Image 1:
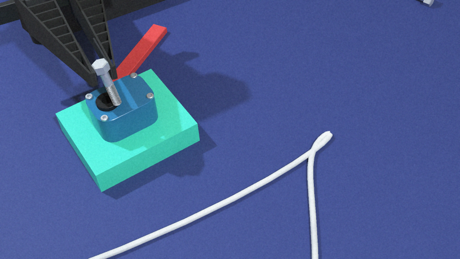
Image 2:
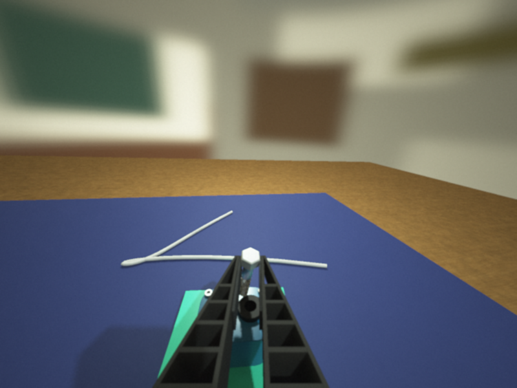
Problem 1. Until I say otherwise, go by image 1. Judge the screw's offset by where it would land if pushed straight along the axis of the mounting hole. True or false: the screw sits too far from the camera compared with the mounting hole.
False
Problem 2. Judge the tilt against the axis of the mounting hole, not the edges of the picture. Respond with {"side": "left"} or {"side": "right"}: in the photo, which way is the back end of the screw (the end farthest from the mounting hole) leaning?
{"side": "left"}
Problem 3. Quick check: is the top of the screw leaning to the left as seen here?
Yes.
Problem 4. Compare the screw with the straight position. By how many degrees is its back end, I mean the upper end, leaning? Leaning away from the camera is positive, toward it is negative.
+8°
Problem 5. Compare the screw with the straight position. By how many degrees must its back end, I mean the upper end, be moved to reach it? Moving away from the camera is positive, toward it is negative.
-8°
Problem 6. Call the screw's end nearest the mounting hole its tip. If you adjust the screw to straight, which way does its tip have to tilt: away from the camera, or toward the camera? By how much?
Away from the camera, 8 degrees
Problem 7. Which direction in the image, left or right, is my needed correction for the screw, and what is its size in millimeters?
Left, 8.0 mm
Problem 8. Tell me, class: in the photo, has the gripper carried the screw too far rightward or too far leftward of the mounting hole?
It has carried it too far rightward.
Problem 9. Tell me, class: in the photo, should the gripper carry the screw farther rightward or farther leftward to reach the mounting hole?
It should carry it farther leftward.
